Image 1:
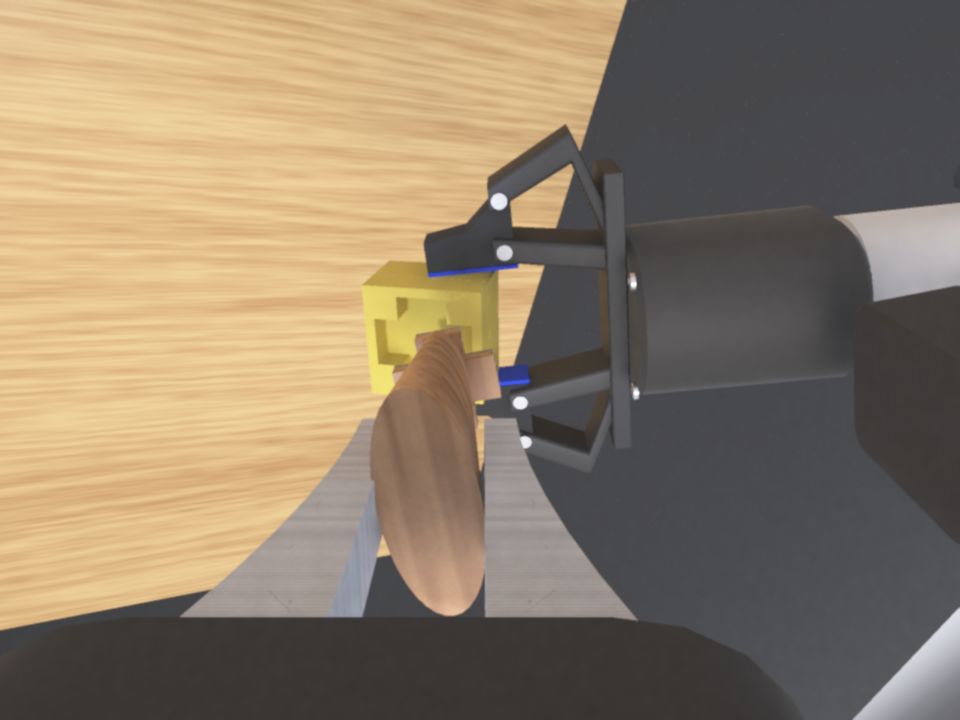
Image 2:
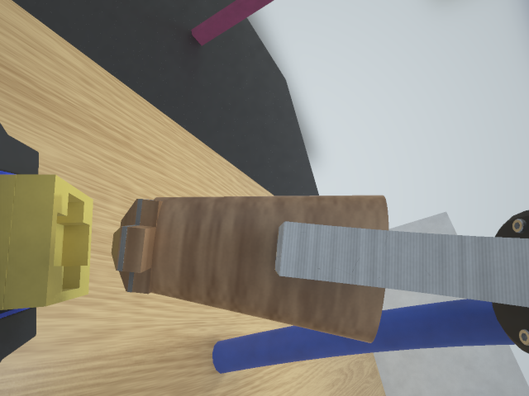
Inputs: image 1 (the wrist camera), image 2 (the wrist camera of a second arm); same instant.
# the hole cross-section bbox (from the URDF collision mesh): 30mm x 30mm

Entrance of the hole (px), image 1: (423, 345)
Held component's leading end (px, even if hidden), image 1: (448, 371)
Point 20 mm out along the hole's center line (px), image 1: (401, 375)
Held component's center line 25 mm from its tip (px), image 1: (444, 403)
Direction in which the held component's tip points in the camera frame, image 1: [0.00, -0.29, 0.96]
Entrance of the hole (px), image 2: (74, 242)
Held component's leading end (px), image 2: (122, 240)
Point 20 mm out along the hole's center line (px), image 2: (139, 239)
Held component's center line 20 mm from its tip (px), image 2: (188, 247)
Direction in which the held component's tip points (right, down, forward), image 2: [-0.99, -0.10, 0.03]
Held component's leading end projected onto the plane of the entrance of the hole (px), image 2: (58, 243)
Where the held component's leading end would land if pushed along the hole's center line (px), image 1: (464, 345)
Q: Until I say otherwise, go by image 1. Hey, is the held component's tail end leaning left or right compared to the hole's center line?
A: Right
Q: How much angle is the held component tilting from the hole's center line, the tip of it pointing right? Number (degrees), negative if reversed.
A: -13
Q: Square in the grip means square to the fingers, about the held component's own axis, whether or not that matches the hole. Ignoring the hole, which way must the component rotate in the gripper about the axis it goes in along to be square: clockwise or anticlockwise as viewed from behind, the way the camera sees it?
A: clockwise
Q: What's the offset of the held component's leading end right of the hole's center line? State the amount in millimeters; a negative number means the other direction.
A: 13
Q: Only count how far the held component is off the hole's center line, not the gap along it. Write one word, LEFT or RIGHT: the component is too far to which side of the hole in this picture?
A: RIGHT
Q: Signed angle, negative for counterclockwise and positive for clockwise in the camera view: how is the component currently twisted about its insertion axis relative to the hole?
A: -10°
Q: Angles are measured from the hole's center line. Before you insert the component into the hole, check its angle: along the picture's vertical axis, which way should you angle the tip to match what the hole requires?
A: Up
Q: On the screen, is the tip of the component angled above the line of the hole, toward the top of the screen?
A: No
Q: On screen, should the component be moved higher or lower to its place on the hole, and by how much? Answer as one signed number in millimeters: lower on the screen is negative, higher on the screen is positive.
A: -1 mm
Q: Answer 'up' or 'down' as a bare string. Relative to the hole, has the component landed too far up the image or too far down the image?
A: up
